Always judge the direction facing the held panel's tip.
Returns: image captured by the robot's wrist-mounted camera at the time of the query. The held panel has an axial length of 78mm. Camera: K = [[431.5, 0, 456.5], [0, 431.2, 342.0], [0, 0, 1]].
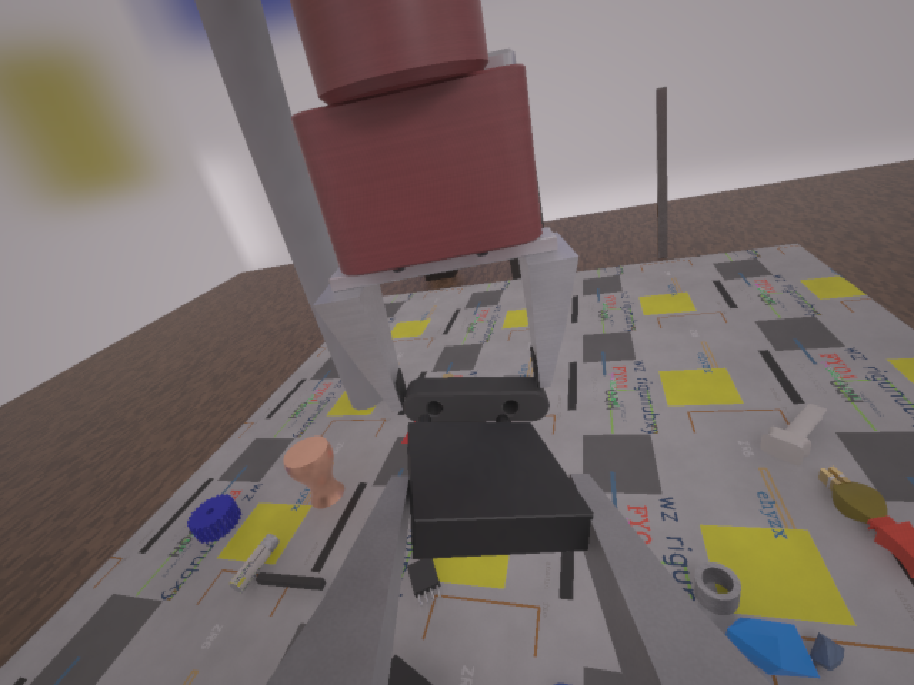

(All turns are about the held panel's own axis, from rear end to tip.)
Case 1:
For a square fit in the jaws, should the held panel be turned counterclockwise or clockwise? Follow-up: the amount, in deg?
4° clockwise
